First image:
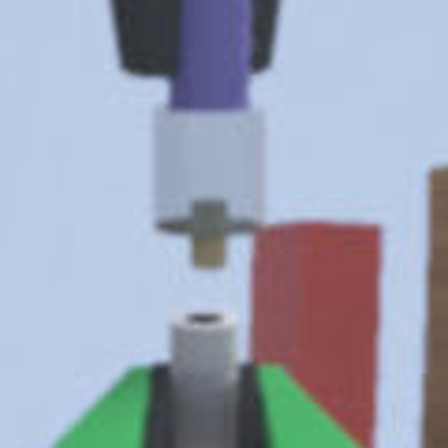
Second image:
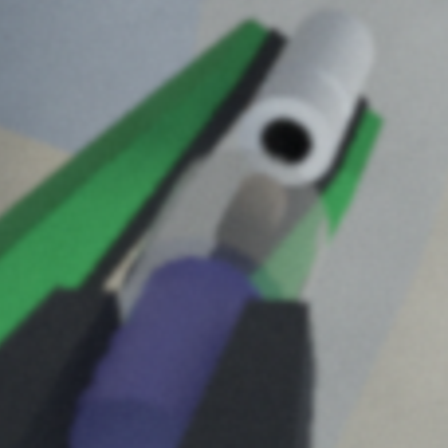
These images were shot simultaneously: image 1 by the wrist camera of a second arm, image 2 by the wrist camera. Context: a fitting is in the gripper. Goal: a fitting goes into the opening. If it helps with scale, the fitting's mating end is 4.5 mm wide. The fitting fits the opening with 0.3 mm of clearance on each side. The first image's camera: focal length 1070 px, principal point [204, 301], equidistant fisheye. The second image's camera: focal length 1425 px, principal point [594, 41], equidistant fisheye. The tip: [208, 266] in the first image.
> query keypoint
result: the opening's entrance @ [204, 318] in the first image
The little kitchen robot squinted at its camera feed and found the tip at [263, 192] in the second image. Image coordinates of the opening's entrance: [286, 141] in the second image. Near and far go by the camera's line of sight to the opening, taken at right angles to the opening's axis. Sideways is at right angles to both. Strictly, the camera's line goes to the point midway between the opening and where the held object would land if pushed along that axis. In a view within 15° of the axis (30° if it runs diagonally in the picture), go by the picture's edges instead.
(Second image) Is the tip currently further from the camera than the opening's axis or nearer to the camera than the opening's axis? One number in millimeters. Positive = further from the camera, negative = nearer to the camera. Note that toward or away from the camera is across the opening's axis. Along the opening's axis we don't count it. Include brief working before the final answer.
The second image: tip at [263, 192], opening at [286, 141]
The first image: tip at [208, 266], opening at [204, 318]
Let g be the gap along the axis, d the offset away from the second image's camera, and s the offset to the right in the second image
s ≈ 0.2 mm
In the second image it looks 4.9 mm out along the axis: 0.49 g + 0.87 d = 4.9
In the first image it looks 6.4 mm out along the axis: 0.96 g - 0.27 d + 0.06 s = 6.4
Solving: g = 7.1 mm, d = 1.6 mm
=> 1.6
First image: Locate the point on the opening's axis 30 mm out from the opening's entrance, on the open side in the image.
[204, 80]
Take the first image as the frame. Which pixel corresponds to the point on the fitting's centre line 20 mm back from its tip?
[208, 105]
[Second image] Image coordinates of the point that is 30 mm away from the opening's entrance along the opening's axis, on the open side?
[198, 321]
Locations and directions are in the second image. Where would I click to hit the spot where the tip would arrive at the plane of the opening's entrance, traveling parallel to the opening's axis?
[281, 156]
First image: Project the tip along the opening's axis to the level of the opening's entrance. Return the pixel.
[208, 321]
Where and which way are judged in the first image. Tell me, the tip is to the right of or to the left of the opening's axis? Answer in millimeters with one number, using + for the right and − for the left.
0.5
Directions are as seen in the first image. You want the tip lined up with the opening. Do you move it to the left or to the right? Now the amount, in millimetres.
0.5 mm left
